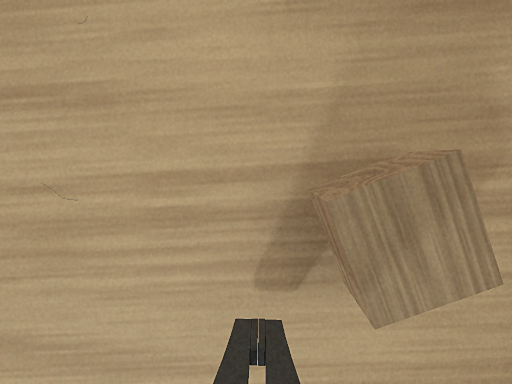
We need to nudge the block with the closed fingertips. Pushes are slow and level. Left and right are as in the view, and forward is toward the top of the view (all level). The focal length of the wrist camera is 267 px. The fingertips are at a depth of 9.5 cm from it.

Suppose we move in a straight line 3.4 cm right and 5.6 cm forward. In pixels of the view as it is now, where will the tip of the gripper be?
(361, 166)

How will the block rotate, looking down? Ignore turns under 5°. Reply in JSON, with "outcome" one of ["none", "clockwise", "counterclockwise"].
{"outcome": "clockwise"}
